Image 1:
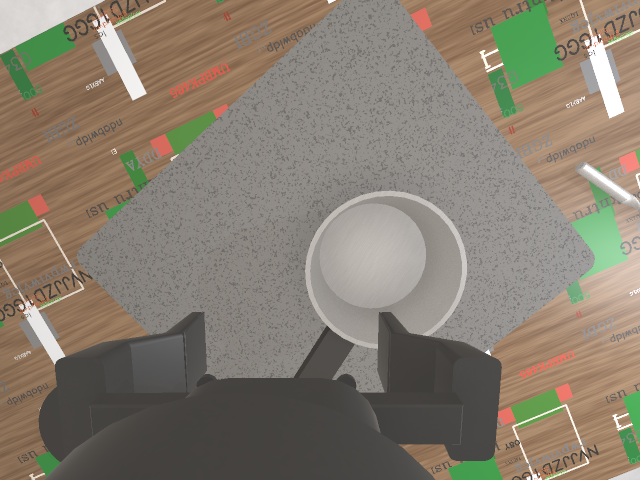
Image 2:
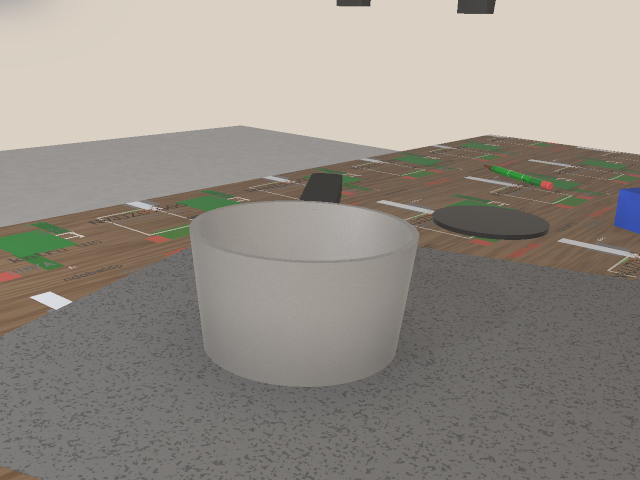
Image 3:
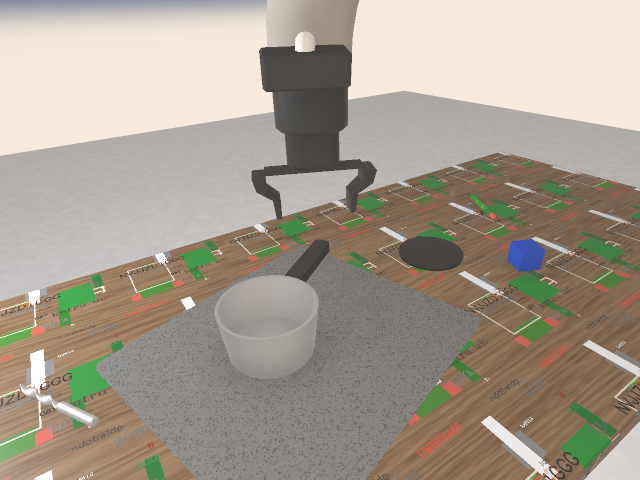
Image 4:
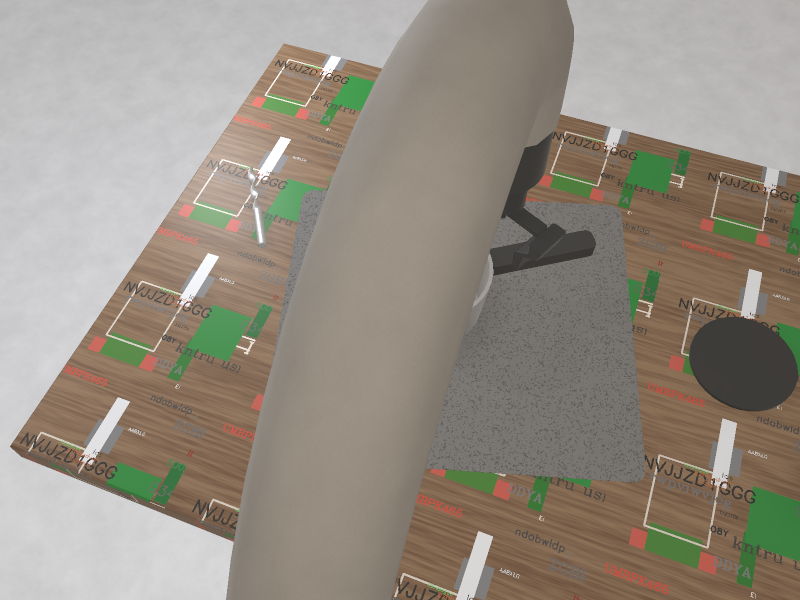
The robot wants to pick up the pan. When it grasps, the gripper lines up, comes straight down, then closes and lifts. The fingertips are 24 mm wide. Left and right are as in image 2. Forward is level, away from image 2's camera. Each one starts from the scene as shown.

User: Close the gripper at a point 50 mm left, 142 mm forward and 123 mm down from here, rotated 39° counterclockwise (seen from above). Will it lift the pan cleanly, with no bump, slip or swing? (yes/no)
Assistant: no

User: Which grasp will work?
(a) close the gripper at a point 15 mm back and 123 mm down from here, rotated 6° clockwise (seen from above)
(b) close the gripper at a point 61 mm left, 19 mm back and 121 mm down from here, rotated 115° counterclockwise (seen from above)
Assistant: (a)

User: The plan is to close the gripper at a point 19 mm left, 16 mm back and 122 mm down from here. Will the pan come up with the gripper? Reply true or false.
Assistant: true
